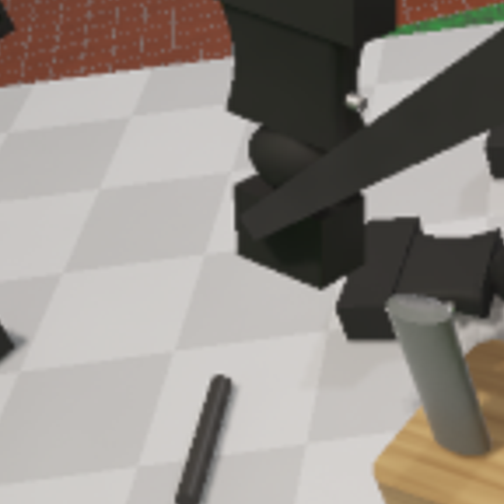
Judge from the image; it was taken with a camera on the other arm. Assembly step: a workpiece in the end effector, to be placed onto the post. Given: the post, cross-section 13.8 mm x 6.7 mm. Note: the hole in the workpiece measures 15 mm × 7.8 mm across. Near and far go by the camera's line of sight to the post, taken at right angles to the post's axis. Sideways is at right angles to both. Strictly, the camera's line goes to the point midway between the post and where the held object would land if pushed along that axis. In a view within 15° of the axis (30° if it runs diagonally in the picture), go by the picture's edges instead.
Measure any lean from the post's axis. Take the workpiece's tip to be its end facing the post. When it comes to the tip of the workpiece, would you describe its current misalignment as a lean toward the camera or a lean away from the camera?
Toward
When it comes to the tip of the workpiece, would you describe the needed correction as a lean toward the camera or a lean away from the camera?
Away
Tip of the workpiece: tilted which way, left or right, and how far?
16° to the left
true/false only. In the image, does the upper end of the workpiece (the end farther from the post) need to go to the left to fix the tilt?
true
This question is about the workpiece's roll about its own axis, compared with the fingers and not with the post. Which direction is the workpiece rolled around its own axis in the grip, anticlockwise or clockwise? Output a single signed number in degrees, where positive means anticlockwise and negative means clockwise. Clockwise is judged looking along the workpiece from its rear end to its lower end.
0
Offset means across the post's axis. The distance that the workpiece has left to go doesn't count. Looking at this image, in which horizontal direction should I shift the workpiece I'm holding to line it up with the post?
To the right.
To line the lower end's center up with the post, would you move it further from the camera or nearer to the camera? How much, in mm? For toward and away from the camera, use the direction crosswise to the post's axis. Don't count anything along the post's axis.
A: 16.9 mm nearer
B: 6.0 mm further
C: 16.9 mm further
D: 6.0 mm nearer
A
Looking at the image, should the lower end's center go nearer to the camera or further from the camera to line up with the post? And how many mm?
Nearer, 16.9 mm
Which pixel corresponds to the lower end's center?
(301, 259)
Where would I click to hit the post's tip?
(415, 302)
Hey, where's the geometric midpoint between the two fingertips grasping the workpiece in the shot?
(286, 208)
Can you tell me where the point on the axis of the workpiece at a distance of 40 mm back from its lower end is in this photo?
(295, 55)
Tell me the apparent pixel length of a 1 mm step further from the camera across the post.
3.5
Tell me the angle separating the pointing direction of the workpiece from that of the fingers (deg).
49°
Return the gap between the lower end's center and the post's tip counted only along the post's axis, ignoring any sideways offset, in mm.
4.6 mm
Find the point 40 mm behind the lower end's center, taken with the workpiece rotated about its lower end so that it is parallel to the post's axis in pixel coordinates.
(226, 72)
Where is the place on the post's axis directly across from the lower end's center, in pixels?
(409, 282)
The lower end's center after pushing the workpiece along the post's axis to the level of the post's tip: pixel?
(309, 278)
